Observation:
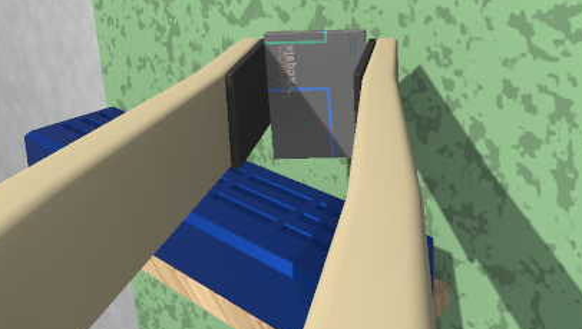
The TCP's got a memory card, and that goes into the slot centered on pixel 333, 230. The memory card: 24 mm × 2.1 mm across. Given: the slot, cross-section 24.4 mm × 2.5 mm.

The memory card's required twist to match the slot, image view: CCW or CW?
CW
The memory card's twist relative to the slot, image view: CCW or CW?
CCW
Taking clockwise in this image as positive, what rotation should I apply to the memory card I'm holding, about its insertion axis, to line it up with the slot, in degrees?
+36°
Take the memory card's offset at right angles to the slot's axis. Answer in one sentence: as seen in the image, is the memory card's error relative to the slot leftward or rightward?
Its error is leftward.
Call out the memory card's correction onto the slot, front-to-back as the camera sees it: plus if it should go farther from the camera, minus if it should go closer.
-1.8 mm
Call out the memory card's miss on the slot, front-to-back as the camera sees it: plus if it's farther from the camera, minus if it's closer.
+1.8 mm
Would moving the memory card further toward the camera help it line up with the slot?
Yes
